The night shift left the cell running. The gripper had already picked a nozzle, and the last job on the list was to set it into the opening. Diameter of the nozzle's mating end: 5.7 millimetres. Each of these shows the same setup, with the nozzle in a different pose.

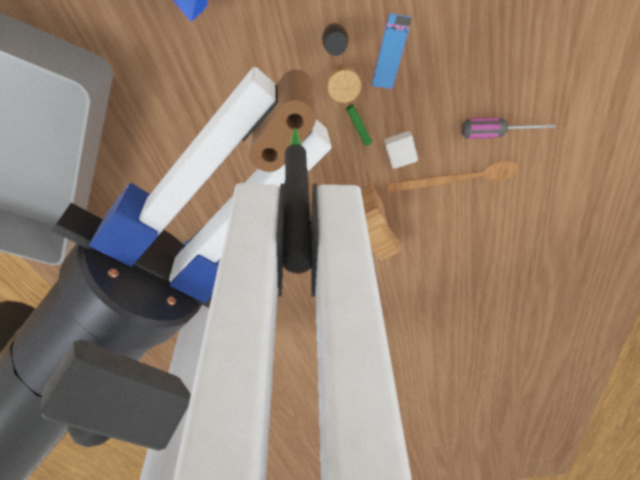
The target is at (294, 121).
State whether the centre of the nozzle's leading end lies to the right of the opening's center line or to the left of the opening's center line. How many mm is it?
0.2 mm right

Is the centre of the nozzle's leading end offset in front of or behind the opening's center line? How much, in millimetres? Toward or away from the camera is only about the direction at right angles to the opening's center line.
2.5 mm in front

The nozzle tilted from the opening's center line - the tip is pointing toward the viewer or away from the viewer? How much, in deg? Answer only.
1 deg toward

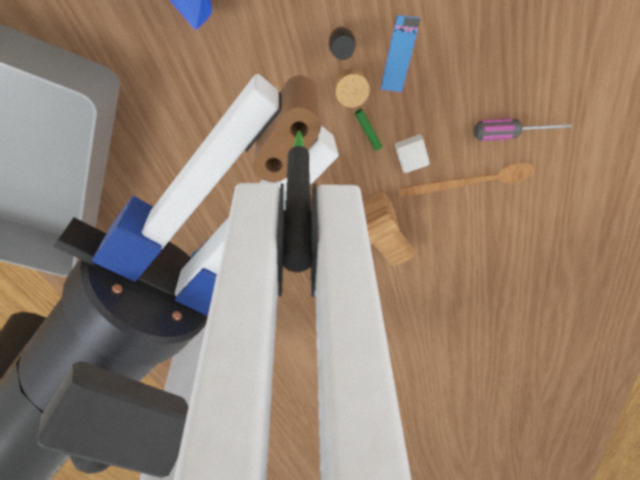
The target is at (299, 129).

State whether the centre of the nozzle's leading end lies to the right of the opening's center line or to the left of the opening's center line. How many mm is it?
0.0 mm

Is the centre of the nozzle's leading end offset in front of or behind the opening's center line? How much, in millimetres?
0.0 mm

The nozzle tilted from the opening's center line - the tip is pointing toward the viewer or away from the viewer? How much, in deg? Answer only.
0 deg

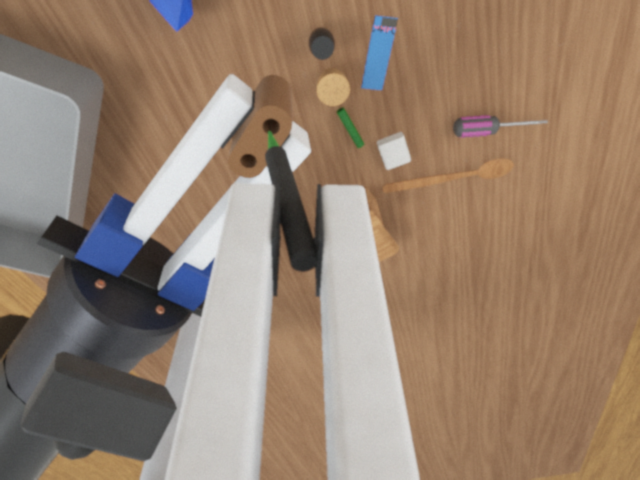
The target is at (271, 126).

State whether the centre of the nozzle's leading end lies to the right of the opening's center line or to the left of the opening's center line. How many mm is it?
0.6 mm left

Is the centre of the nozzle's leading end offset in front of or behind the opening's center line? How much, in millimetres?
3.2 mm in front

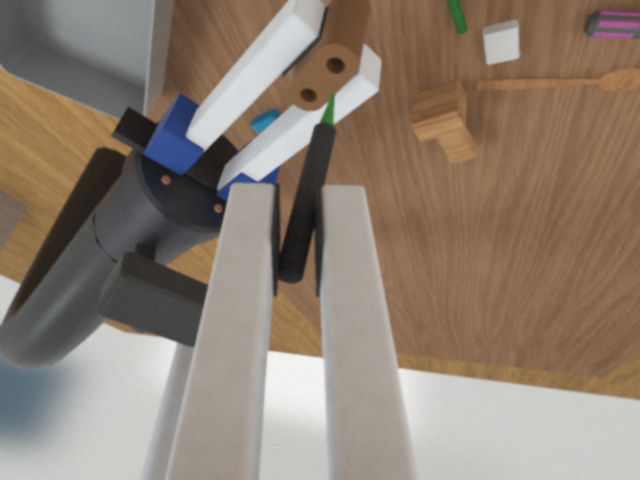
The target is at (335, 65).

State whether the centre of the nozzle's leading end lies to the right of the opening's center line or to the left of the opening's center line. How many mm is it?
1.9 mm right

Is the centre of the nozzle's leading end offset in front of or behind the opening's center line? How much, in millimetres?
0.3 mm behind

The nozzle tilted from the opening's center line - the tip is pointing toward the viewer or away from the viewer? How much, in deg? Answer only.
0 deg

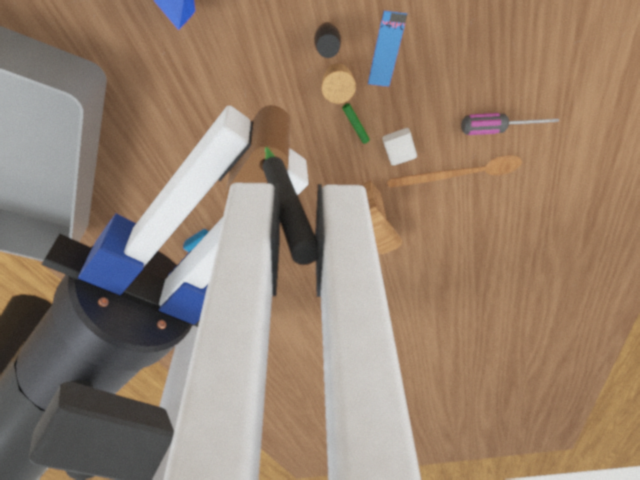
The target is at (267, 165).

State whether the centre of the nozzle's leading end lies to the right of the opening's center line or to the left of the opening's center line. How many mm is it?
1.2 mm left

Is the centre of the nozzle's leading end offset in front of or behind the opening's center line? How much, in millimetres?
8.6 mm in front

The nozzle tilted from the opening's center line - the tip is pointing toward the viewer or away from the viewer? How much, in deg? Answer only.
13 deg away

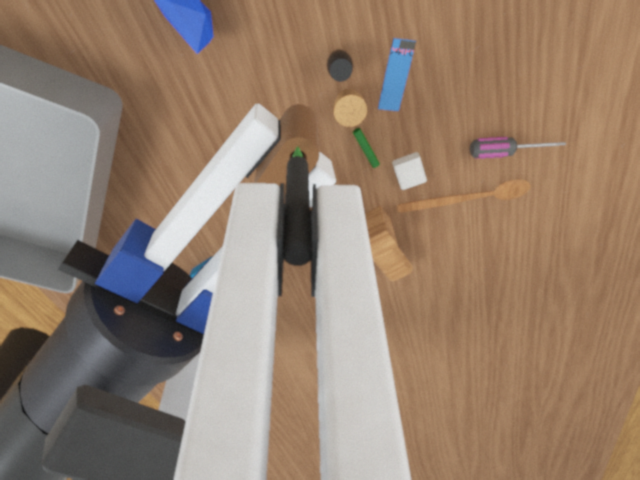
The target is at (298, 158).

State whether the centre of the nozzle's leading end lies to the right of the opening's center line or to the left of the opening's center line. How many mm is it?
0.2 mm left

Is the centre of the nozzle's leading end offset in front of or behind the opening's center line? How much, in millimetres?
4.9 mm in front

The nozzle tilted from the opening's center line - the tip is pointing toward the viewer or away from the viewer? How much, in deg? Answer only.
6 deg away

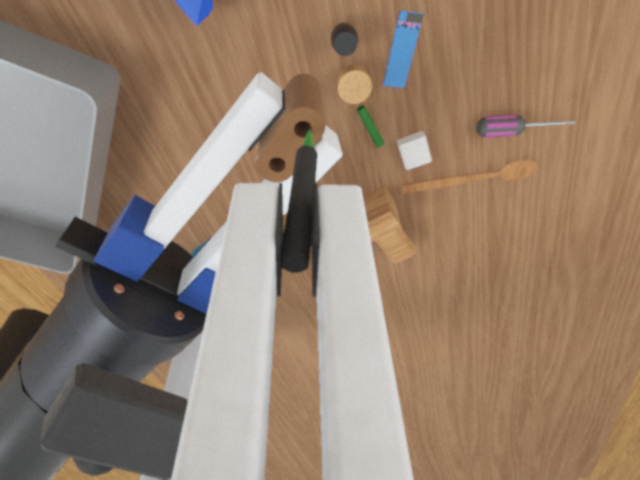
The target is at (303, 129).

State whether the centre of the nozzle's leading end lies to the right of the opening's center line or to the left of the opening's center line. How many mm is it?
2.5 mm right

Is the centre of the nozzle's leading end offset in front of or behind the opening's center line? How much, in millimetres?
0.8 mm behind

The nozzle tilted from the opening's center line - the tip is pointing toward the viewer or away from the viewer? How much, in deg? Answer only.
0 deg

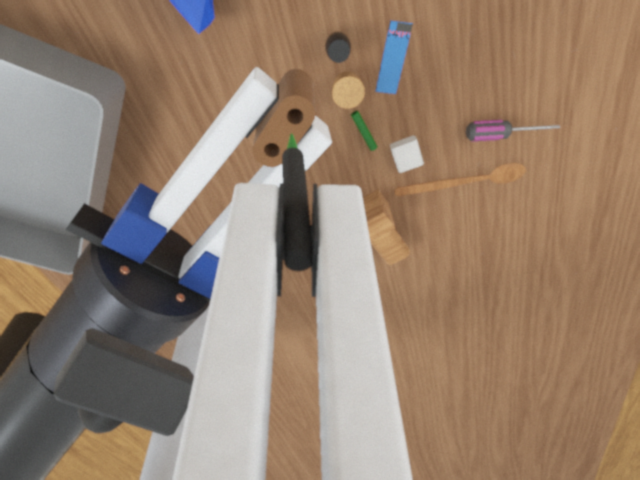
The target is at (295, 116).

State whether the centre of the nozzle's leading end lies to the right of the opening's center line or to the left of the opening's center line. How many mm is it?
1.2 mm left

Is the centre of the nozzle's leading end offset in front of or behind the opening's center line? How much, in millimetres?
1.2 mm in front

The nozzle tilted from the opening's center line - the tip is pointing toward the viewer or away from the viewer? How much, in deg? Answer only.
0 deg
